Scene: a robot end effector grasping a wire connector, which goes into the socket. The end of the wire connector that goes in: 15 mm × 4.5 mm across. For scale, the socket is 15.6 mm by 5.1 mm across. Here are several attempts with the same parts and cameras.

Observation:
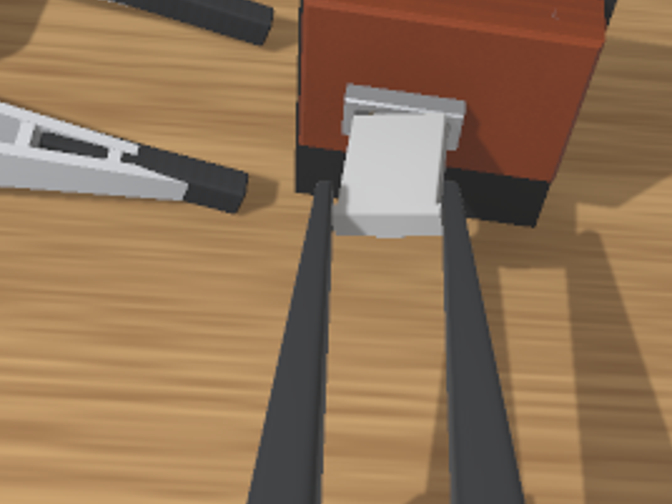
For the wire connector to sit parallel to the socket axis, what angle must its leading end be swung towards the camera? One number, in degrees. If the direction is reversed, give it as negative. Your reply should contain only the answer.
0
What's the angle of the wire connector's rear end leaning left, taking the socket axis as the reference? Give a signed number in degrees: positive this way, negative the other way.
0
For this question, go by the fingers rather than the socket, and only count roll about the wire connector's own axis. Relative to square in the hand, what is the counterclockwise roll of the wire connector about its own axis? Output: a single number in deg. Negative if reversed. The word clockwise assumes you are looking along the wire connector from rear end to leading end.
+9
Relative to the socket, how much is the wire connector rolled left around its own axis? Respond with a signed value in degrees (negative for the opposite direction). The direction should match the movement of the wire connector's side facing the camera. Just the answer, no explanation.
+14
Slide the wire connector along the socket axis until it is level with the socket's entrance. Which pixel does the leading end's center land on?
[401, 119]

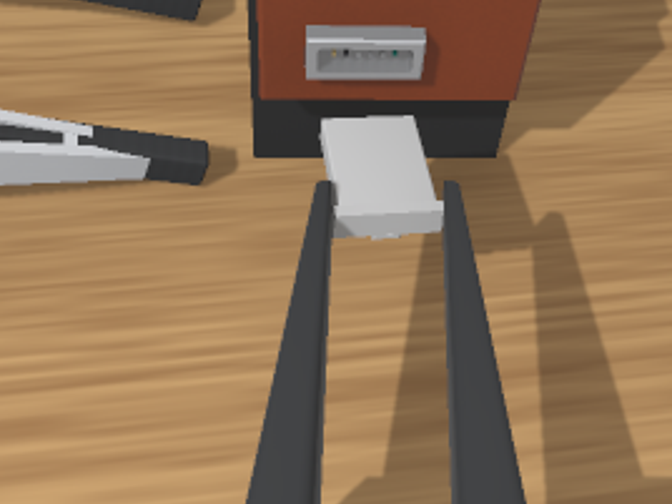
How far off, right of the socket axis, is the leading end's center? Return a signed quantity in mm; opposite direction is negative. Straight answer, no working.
-0.5
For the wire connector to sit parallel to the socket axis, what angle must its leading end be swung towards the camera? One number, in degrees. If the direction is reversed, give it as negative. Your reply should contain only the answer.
+2
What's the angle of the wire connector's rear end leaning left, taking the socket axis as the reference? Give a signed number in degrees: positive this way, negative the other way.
-6
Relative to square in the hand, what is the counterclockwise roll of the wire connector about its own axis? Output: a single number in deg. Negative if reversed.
-7
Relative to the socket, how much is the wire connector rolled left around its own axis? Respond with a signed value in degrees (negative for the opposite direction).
-3
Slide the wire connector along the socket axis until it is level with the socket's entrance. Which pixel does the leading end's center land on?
[363, 83]

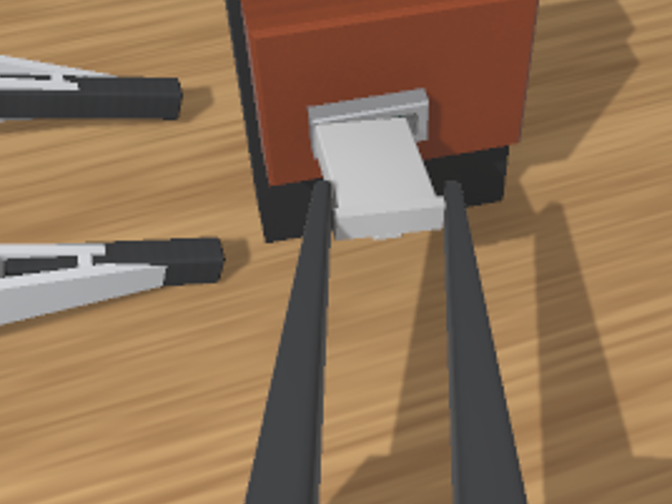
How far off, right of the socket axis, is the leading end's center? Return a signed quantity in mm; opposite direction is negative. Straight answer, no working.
-1.7
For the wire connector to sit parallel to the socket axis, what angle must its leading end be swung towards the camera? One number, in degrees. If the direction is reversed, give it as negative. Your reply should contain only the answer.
+1
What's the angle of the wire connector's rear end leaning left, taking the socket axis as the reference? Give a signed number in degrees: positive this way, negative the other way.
-1
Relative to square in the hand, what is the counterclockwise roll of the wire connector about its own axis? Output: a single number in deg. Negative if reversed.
-6
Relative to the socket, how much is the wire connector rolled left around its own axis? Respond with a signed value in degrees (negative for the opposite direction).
-7
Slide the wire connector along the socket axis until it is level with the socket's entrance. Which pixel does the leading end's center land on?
[359, 129]

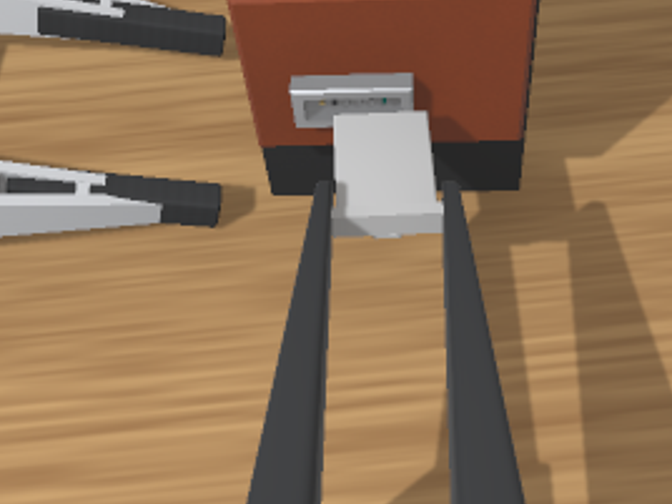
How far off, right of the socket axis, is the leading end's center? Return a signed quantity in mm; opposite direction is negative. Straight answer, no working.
+4.4
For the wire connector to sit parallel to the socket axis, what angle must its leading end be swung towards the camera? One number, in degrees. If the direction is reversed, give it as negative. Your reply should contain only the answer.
0
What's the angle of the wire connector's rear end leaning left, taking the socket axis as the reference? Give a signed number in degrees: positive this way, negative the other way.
-4
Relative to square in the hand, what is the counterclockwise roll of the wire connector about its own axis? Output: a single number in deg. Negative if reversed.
0
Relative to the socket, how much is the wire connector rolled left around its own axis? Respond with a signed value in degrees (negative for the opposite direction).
-3
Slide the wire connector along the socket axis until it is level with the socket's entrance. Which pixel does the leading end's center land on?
[380, 118]

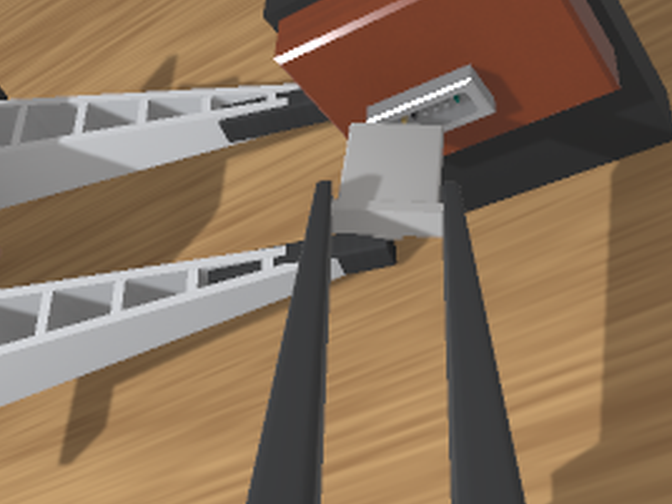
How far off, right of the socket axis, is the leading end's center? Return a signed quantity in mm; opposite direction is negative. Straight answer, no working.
-5.3
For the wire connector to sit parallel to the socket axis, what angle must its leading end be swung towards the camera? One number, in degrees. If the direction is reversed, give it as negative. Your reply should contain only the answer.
+7
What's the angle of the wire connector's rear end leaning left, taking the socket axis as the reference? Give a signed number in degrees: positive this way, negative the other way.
+3
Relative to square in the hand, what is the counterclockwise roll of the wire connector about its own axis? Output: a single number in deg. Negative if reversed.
+2
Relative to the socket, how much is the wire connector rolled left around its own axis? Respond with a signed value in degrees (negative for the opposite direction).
-30
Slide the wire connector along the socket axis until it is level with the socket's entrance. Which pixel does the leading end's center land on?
[397, 120]

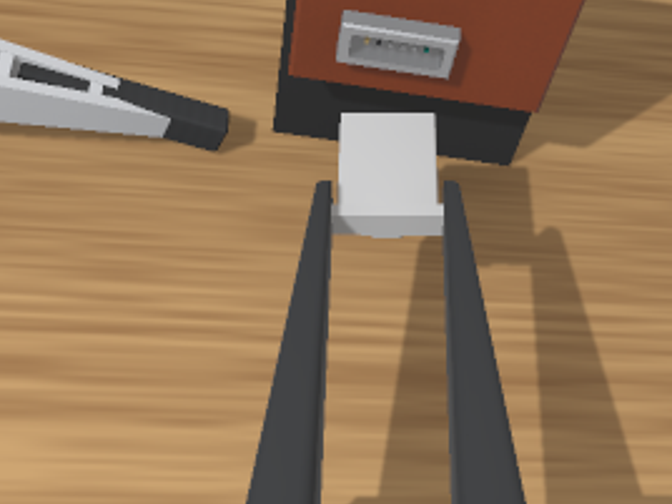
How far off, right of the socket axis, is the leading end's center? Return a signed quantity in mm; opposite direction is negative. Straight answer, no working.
-0.7
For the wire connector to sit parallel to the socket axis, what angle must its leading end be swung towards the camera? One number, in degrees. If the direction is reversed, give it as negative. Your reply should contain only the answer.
0
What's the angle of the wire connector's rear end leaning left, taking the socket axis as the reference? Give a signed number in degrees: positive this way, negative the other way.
-3
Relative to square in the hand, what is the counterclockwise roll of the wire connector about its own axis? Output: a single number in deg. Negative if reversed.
0
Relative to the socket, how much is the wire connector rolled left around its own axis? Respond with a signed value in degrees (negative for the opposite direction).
+9
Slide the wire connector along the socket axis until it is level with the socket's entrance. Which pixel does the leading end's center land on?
[391, 69]

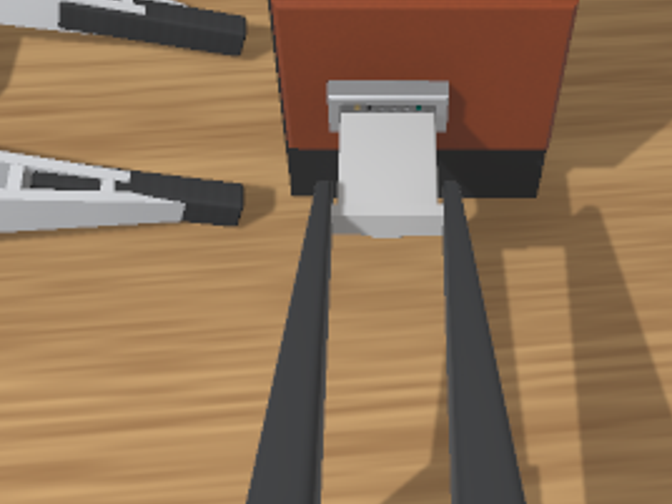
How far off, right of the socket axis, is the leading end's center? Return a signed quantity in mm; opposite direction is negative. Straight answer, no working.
0.0
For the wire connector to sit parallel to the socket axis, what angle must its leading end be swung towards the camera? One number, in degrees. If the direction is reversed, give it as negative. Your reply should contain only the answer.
0
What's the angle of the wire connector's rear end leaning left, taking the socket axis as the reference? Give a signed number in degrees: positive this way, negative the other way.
0
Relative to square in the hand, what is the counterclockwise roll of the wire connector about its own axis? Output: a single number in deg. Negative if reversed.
0
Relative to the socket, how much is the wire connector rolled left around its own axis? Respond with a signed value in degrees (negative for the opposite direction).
0
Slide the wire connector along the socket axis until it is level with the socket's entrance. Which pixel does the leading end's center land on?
[387, 115]

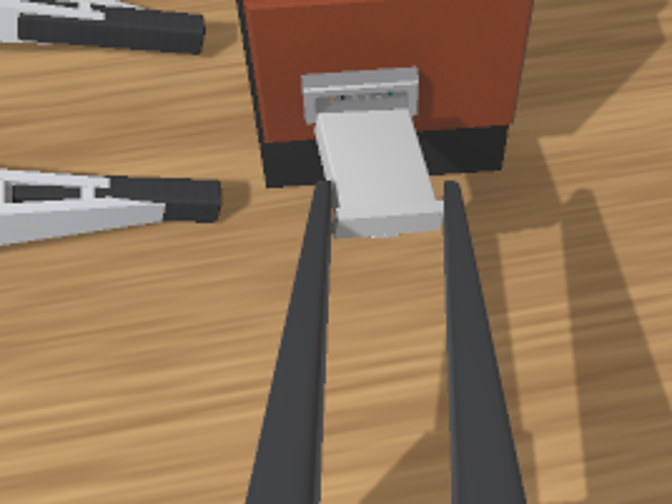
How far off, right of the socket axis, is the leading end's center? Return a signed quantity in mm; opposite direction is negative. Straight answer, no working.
-0.3
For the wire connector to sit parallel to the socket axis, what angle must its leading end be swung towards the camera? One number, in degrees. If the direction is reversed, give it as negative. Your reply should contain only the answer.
-2
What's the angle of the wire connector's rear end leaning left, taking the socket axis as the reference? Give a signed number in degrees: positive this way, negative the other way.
-7
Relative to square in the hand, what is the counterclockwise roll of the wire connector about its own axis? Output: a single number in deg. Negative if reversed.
-11
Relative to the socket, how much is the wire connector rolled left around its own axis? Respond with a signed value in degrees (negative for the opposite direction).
-10
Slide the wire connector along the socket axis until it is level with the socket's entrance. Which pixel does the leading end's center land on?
[357, 85]
